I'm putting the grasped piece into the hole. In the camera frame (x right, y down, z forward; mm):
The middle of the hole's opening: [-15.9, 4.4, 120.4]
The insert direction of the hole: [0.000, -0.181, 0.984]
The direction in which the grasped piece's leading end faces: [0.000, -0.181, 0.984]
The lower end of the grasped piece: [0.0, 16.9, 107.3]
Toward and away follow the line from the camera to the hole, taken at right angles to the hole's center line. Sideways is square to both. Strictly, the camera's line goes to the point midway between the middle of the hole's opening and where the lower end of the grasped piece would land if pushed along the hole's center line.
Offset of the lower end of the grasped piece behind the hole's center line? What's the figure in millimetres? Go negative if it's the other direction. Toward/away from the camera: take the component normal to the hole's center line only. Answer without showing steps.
5.7

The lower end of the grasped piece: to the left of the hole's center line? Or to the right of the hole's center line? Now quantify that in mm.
Right, 17.8 mm

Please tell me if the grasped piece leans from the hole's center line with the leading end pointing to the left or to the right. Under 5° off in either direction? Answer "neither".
neither
